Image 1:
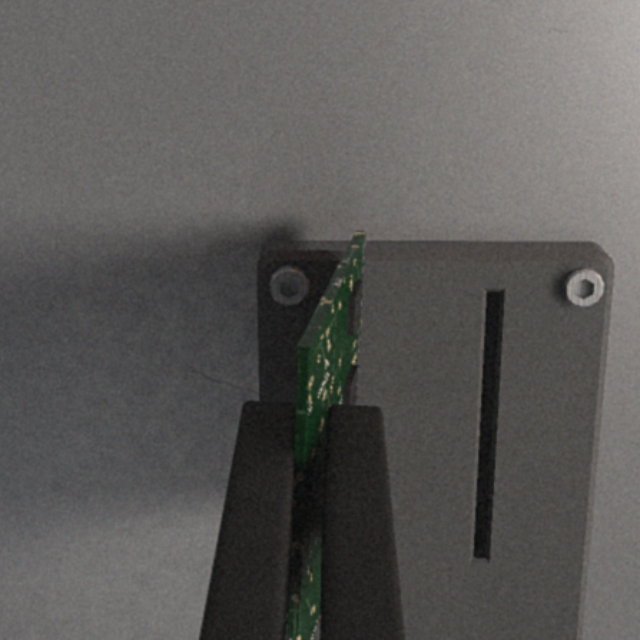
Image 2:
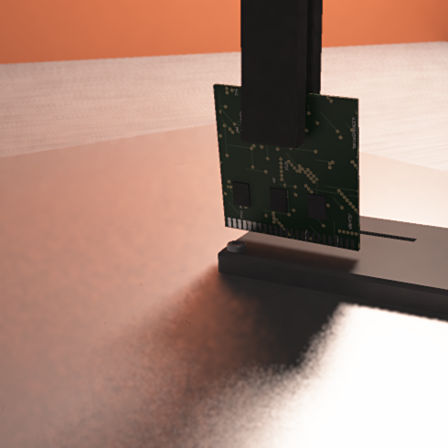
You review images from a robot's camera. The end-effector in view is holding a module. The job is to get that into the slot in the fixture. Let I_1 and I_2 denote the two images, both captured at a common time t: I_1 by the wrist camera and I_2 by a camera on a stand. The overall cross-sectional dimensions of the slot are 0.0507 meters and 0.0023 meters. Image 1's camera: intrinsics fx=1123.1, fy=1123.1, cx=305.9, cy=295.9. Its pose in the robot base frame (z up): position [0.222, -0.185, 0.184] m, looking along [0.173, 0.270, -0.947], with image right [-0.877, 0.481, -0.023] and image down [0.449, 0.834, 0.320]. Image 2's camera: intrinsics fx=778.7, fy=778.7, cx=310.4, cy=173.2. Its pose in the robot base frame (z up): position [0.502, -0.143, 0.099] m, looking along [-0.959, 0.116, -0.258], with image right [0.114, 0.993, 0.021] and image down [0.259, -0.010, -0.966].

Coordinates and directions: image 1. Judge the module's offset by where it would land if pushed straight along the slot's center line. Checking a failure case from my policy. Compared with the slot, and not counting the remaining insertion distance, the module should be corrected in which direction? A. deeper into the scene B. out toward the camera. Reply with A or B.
A
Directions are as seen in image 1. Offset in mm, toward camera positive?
15.9 mm
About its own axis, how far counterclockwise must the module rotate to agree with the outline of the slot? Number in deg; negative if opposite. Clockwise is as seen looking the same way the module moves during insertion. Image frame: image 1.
2
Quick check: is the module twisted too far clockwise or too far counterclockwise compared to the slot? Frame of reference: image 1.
clockwise
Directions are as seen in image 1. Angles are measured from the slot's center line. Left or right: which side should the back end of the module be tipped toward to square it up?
Right
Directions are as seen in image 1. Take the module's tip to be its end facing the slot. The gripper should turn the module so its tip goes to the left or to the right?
So the tip goes to the left.
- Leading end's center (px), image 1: (353, 374)
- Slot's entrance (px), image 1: (486, 431)
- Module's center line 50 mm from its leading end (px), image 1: (299, 526)
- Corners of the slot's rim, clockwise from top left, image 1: (487, 292), (500, 292), (486, 560), (473, 559)
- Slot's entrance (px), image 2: (345, 229)
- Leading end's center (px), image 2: (290, 237)
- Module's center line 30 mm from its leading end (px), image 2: (286, 155)
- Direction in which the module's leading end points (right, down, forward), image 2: [0.03, 0.92, 0.39]
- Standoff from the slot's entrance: 2.6 mm
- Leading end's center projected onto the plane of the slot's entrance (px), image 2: (290, 245)
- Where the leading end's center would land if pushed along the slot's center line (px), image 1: (353, 368)
